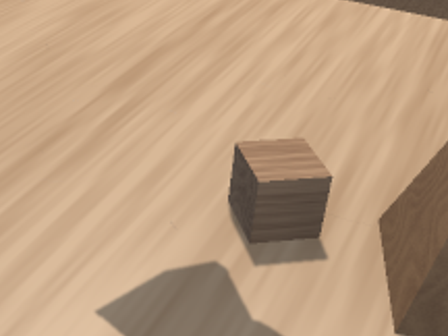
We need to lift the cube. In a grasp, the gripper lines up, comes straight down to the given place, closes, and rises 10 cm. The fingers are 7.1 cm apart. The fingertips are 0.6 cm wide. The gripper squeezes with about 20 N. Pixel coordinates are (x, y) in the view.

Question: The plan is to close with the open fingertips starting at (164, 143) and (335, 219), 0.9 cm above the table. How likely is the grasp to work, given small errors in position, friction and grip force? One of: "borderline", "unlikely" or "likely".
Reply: borderline
